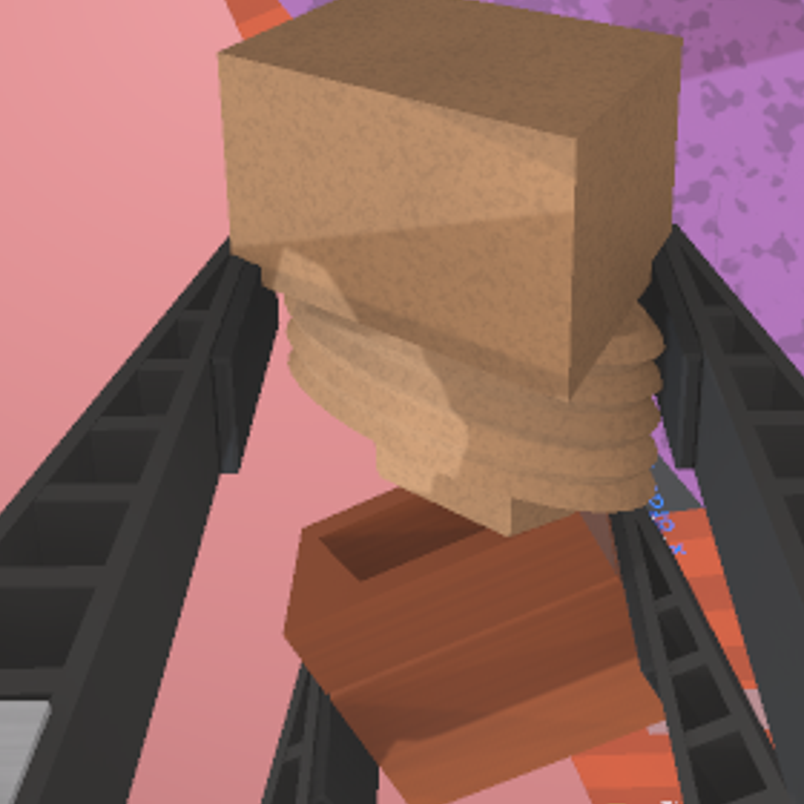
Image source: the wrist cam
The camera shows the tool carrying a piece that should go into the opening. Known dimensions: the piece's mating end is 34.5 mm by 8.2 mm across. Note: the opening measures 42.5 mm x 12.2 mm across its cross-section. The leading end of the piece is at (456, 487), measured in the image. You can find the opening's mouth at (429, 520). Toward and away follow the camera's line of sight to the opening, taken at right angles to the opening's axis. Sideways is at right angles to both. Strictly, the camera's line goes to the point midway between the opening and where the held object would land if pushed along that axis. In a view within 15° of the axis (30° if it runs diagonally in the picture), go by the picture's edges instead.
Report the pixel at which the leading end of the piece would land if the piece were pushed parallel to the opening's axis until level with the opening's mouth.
(497, 551)
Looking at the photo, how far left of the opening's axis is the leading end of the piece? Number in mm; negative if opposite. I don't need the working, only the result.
-5.8
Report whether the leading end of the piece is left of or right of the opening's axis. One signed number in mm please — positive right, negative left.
5.8
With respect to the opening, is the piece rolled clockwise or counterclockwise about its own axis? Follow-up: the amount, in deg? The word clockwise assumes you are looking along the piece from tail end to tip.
30° clockwise
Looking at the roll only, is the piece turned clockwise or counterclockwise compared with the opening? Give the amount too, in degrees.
30° clockwise
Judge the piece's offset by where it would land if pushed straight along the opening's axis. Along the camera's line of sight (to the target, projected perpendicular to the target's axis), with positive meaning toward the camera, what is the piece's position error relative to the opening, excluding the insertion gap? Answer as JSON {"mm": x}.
{"mm": 14.7}
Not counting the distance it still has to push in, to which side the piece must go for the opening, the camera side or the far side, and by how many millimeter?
To the far side, 14.7 mm.
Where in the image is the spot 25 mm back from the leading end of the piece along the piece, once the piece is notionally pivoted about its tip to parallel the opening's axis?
(372, 355)
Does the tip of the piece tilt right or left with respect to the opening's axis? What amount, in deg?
25° left
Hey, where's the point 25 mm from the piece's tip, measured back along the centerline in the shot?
(455, 336)
